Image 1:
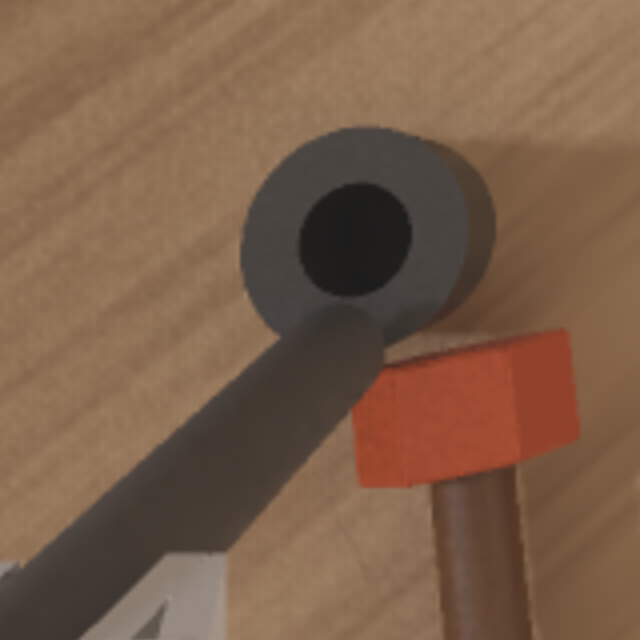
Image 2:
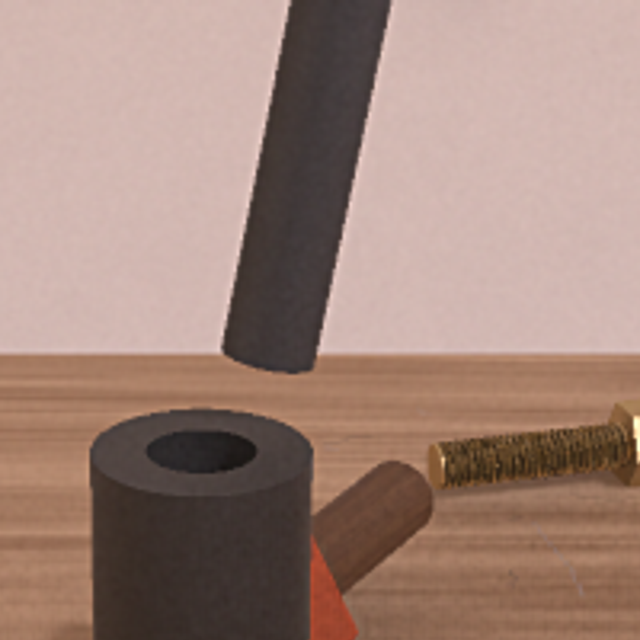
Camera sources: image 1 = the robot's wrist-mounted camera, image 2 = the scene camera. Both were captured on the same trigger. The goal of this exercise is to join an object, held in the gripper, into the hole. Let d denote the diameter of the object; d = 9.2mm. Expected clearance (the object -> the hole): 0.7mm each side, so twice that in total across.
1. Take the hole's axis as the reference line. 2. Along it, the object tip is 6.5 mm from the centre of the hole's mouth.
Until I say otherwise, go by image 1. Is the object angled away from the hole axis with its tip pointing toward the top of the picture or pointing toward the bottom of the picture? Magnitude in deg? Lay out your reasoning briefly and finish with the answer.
Tip at (334, 354)
50 mm back along its center line: (153, 538)
If it were straight, that would be at (235, 399)
The difference has a component of 140.0 px toward the bottom of the picture
At about 15.61 px/mm, that's 140.0 / 15.61 = 9.0 mm
Its rear end leans asin(9.0 / 50) = 10° that way, so its tip points toward the top of the picture
=> Up, 10 deg
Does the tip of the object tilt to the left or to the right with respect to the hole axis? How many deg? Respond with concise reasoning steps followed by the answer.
Tip at (334, 354)
50 mm back along its center line: (153, 538)
If it were straight, that would be at (235, 399)
The difference has a component of 68.4 px to the left
At about 14.91 px/mm, that's 68.4 / 14.91 = 4.6 mm
Its rear end leans asin(4.6 / 50) = 5° that way, so its tip points to the right
=> Right, 5 deg
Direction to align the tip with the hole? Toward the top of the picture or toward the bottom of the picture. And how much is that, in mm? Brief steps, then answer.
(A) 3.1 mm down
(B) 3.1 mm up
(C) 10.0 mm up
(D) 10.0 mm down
Tip at (334, 354), hole at (355, 239)
Gap along the axis ≈ 6.5 mm
Pushed straight in, it lands at (344, 349)
Its miss has a component of 110.8 px toward the bottom of the picture
Scale that way ≈ 11.1 px/mm
Offset = 110.8 / 11.1 = 10.0 mm
=> C
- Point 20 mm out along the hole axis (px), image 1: (325, 242)
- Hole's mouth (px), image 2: (201, 451)
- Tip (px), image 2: (267, 357)
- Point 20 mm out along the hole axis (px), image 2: (201, 250)
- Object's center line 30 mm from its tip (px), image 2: (331, 49)
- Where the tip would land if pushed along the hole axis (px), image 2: (266, 420)
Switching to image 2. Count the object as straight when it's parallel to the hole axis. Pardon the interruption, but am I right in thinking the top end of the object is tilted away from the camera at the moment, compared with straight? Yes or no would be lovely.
Yes
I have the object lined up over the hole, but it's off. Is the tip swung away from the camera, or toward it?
Toward the camera.
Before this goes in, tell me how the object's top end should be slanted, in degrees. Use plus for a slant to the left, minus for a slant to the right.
+11°
